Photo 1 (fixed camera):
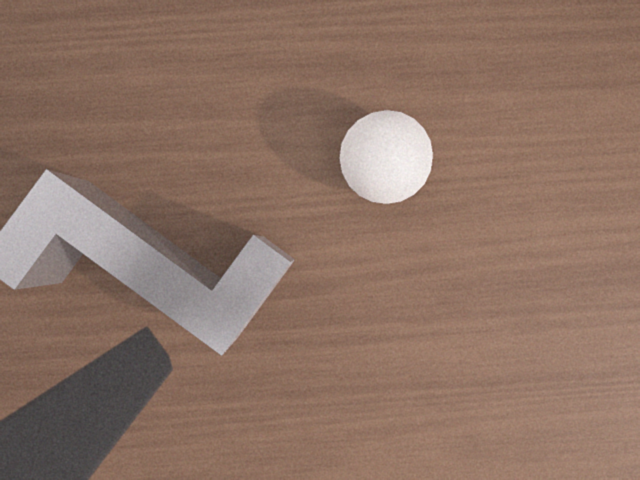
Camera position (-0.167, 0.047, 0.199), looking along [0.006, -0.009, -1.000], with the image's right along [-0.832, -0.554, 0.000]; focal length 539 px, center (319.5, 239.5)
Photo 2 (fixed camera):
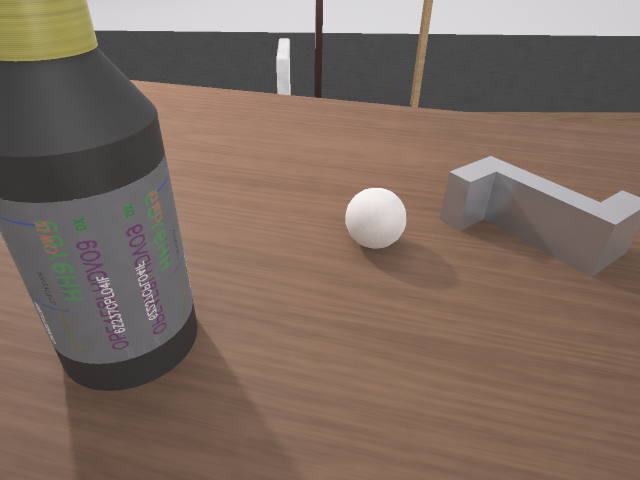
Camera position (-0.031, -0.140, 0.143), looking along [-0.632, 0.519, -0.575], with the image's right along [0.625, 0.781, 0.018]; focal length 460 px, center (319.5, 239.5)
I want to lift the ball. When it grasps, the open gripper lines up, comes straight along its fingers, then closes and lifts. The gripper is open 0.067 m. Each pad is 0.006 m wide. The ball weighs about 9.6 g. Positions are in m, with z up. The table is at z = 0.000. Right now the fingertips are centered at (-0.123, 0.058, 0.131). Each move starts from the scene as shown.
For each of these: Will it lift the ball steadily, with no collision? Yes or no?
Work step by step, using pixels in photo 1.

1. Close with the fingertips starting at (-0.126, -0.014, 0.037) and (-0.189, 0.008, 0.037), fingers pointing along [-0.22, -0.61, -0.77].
Open fingertips: (319, 2) and (452, 179)
Their height above the table: 0.037 m
Way in: clear.
Between the pads: nothing. They close 0.005 m to the side of it.
Answer: No

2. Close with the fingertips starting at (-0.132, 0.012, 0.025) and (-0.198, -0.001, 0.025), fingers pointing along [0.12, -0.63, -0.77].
Open fingertips: (289, 93) and (480, 174)
Their height above the table: 0.025 m
Way in: clear.
The fingers overlap it by 0.010 m from their tips.
They meet a corner or a slope.
That's too steep for friction to hold.
Answer: No

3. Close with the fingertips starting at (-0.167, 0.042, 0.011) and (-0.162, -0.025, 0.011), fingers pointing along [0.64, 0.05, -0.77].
Open fingertips: (327, 232) and (421, 65)
Their height above the table: 0.011 m
Way in: clear.
The fingers overlap it by 0.022 m from their tips.
Width at the pads: 0.031 m
Once gripped, the pads press on it head-on.
Weight: about 9.6 g
Center of mass: (385, 157)
The pads can hold that.
Answer: Yes

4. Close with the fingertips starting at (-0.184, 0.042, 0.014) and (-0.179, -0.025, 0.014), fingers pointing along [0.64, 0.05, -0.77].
Open fingertips: (368, 260) and (464, 91)
Their height above the table: 0.014 m
Way in: clear.
The fingers overlap it by 0.007 m from their tips.
They meet a corner or a slope.
That's too steep for friction to hold.
Answer: No

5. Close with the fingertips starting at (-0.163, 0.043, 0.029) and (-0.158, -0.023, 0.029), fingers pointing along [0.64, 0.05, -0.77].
Open fingertips: (314, 228) and (418, 44)
Their height above the table: 0.029 m
Way in: clear.
The fingers overlap it by 0.005 m from their tips.
They meet a corner or a slope.
That's too steep for friction to hold.
Answer: No

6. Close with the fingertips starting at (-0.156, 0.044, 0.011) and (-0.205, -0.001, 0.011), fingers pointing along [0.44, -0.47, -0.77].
Open fingertips: (298, 221) and (488, 191)
Their height above the table: 0.011 m
Way in: a finger hits the Z-shaped steel piece at (287, 264).
Answer: No
